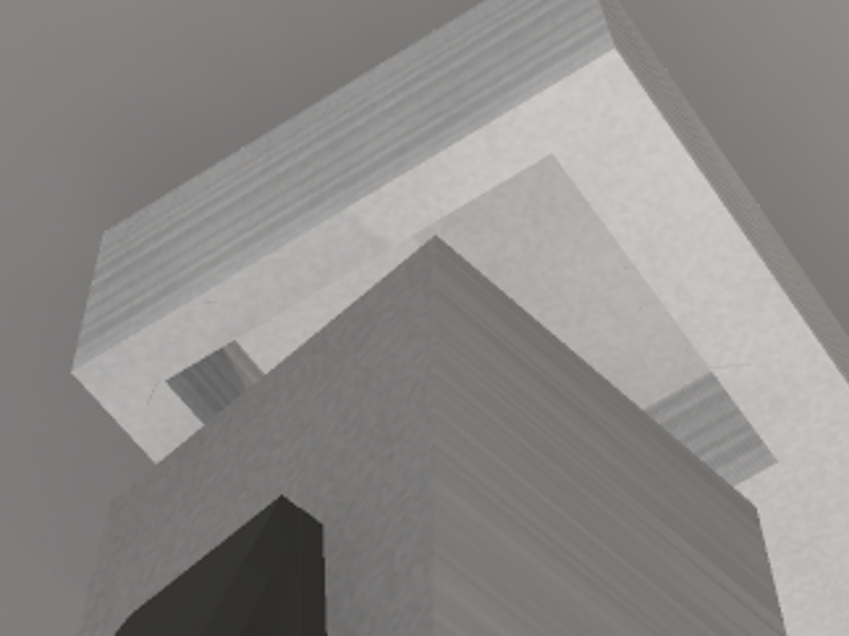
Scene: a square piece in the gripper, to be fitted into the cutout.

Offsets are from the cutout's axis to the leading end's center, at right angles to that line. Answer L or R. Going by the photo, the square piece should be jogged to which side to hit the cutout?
R

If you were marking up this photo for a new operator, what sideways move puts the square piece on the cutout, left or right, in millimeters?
Right, 4 mm

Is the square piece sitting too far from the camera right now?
Yes

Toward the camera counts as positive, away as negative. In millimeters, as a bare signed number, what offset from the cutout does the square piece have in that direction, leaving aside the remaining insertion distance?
-3

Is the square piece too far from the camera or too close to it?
Too far from the camera, by 3 mm.

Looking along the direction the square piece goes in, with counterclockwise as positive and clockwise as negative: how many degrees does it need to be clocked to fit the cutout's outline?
-12°

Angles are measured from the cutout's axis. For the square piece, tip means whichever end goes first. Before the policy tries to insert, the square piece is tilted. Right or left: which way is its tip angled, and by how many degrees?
Right, 4 degrees

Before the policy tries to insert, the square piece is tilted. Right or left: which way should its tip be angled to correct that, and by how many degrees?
Left, 4 degrees

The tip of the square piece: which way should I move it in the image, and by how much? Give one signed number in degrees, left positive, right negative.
4°
